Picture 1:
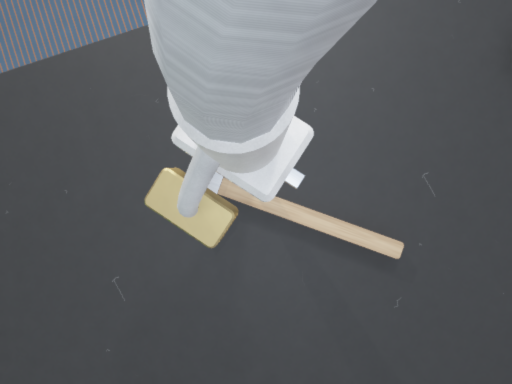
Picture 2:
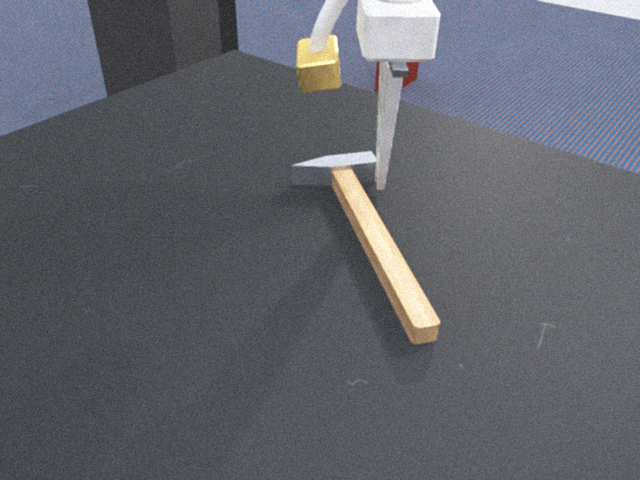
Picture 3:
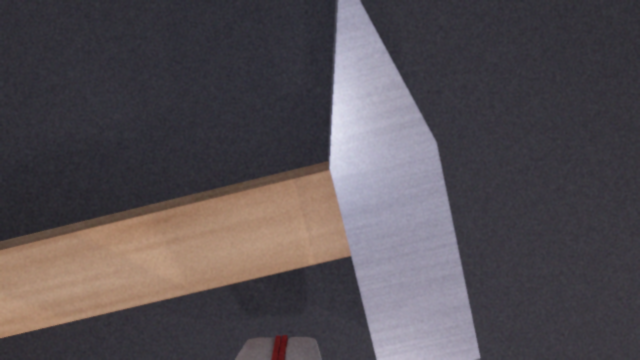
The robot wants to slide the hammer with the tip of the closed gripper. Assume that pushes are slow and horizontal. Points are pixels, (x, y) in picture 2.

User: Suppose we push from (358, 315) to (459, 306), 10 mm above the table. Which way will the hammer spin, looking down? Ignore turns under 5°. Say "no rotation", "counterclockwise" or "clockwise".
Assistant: counterclockwise
